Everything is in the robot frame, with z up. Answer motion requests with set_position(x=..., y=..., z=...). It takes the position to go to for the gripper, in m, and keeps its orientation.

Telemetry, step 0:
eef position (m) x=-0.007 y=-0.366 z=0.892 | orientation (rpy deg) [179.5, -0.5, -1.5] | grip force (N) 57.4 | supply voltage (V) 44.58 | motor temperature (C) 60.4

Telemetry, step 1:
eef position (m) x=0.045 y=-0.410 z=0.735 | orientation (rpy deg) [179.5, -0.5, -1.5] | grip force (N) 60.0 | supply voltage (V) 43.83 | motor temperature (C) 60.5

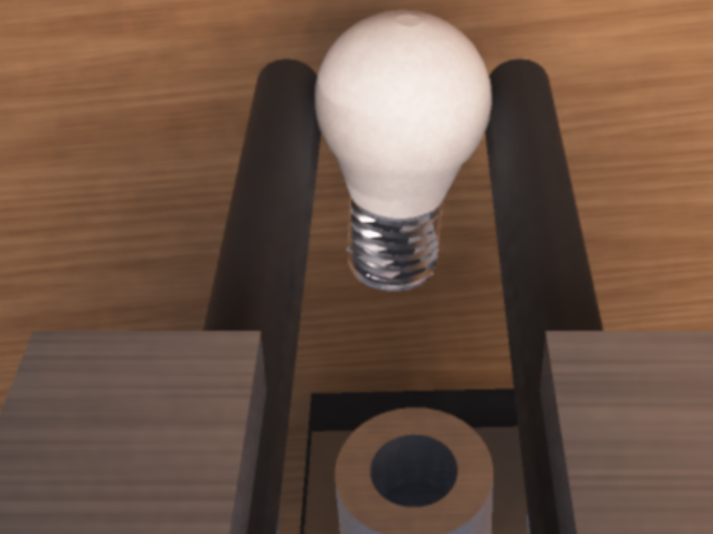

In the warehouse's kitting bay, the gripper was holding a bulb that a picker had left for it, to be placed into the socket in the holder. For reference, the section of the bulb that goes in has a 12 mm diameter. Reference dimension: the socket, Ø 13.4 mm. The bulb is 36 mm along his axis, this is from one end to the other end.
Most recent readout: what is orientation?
[179.5, -0.5, -1.5]

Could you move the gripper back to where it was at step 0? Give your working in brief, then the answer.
Now at x=0.045 y=-0.410 z=0.735
Move by x=-0.052 y=0.044 z=0.157
x: 0.045 - 0.052 = -0.007
y: -0.410 + 0.044 = -0.366
z: 0.735 + 0.157 = 0.892
Answer: set_position(x=-0.007, y=-0.366, z=0.892)
